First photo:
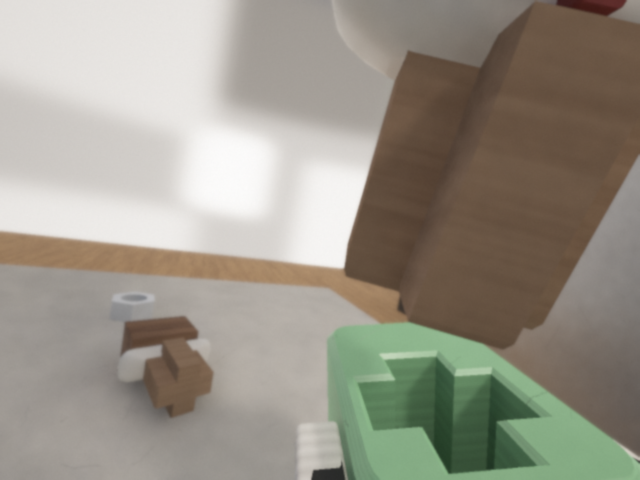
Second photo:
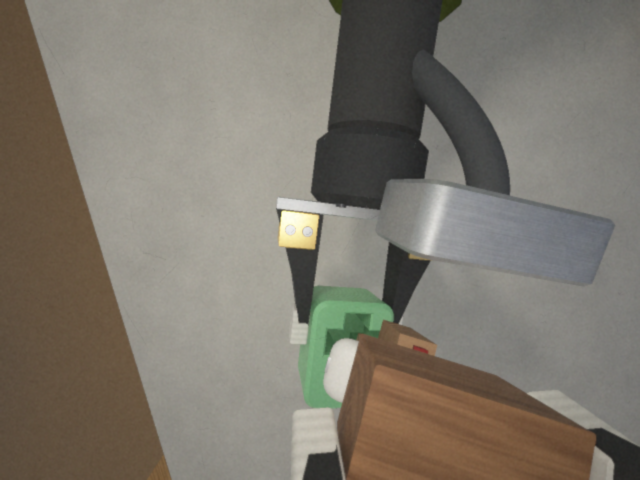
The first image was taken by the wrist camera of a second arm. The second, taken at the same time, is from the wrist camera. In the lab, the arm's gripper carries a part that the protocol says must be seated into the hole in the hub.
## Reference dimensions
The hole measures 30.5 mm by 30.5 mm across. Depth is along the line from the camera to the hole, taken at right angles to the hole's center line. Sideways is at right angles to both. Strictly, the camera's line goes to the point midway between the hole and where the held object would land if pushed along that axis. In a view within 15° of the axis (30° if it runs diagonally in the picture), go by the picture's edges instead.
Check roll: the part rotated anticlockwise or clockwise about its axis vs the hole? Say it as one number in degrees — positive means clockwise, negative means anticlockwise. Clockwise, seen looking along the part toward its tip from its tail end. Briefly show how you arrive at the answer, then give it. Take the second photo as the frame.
Across its tip, its midline runs from [379, 389] to [395, 324]
Matched to the hole, that would run from [385, 390] to [389, 323]
So it's rolled about 11° clockwise
So: 11
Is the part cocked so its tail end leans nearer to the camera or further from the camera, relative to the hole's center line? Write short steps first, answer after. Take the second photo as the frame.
If it were straight, the part would be seen about 36° from end-on
It's seen about 18° from end-on
Its tail end leans 36 - 18 = 18° nearer to the camera, so its tip points further from the camera
So: nearer
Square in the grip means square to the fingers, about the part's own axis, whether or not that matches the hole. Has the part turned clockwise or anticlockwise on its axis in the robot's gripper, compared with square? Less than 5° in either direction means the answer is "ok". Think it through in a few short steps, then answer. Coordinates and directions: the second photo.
Across its tip, its midline runs from [379, 389] to [395, 324]
Square in the fingers, that would run from [389, 390] to [385, 323]
So it's rolled about 19° clockwise
So: clockwise
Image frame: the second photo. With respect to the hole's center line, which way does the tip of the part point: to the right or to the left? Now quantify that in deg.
3° right
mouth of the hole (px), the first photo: [440, 393]
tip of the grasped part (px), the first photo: [427, 286]
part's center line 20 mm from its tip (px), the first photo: [476, 165]
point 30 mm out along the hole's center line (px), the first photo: [445, 242]
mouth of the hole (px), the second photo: [355, 343]
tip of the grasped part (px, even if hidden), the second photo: [387, 356]
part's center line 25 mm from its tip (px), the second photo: [401, 377]
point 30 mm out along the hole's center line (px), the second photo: [378, 378]
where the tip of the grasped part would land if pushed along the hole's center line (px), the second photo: [368, 332]
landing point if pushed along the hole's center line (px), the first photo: [424, 417]
